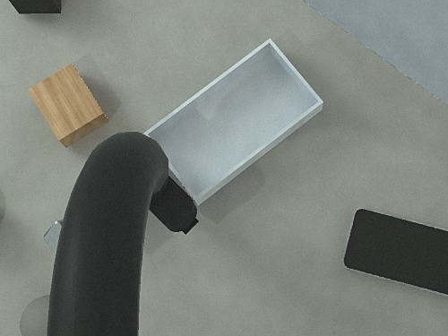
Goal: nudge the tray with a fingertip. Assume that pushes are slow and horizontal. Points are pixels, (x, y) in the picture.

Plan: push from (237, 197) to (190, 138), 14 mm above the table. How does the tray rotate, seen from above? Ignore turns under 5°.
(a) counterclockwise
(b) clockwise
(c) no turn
b
